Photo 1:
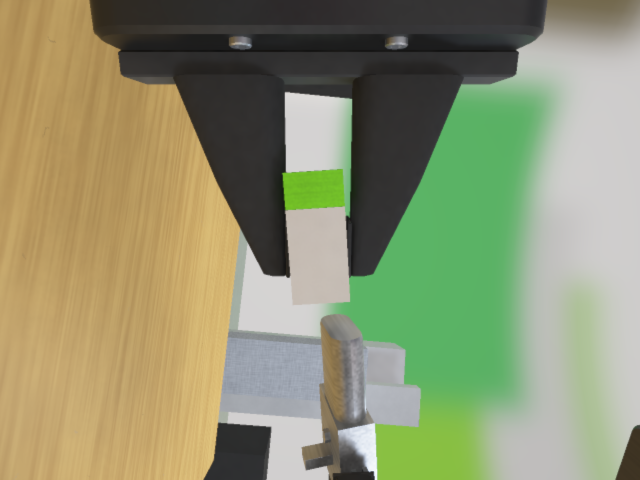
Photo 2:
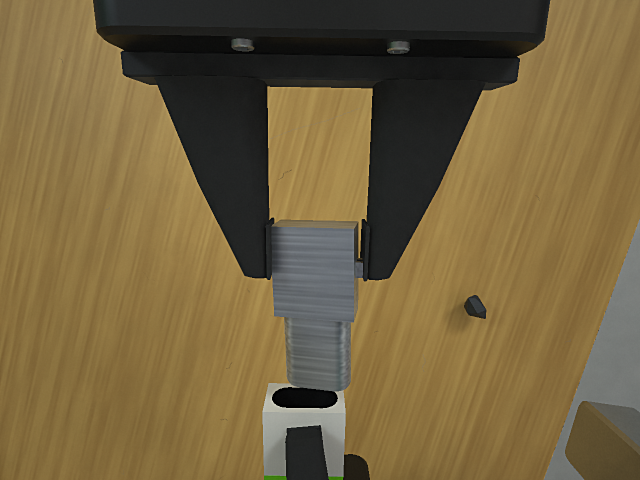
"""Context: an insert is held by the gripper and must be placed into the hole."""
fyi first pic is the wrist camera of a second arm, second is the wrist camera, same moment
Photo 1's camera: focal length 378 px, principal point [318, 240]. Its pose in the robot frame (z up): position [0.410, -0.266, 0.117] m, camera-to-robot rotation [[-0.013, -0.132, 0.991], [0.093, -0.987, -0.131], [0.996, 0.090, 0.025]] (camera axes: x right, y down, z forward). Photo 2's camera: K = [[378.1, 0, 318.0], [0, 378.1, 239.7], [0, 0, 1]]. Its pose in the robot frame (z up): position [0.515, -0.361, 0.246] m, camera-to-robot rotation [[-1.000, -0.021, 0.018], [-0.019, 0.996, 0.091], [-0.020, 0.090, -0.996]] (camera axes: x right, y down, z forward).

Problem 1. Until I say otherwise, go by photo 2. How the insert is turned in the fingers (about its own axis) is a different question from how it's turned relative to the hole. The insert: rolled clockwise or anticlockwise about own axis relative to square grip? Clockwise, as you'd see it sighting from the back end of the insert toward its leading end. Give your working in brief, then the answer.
Across its leading end, its midline runs from [289, 377] to [348, 384]
Square in the fingers, that would run from [288, 381] to [349, 380]
So it's rolled about 12° clockwise
Final answer: Clockwise

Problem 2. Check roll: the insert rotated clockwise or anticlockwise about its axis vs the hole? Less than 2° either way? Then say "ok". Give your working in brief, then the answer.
Across its leading end, its midline runs from [289, 377] to [348, 384]
Matched to the hole, that would run from [288, 381] to [349, 380]
So it's rolled about 12° clockwise
Final answer: Clockwise

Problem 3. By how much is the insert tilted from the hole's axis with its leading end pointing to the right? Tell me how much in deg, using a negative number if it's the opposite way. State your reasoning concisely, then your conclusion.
Leading end at [318, 380]
50 mm back along its center line: [315, 231]
If it were straight, that would be at [321, 231]
The difference has a component of 6.2 px to the left
At about 3.41 px/mm, that's 6.2 / 3.41 = 1.8 mm
Its back end leans asin(1.8 / 50) = 2° that way, so its leading end points to the right
Final answer: +2

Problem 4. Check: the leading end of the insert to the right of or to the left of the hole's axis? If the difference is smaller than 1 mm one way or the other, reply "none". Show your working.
Leading end at [318, 380], hole at [304, 397]
Gap along the axis ≈ 9.9 mm
Pushed straight in, it lands at [318, 406]
Its miss has a component of 13.4 px to the right
Scale that way ≈ 2.96 px/mm
Offset = 13.4 / 2.96 = 4.5 mm
Final answer: Right

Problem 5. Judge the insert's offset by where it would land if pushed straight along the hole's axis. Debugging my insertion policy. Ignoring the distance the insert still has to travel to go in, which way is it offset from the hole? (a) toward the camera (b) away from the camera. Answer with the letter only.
a

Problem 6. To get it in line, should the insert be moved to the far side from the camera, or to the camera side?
To the far side from the camera, 4.9 mm.
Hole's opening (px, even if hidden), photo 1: [321, 290]
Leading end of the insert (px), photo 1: [340, 326]
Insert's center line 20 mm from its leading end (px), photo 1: [343, 388]
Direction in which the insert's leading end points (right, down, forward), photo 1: [-0.06, -0.98, -0.17]
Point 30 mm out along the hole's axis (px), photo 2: [305, 317]
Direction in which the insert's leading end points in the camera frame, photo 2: [0.02, 0.97, 0.24]
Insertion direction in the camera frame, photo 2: [-0.02, 0.97, 0.25]
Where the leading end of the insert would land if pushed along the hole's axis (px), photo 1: [338, 293]

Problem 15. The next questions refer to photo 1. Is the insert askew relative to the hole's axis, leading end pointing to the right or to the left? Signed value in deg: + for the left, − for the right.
0
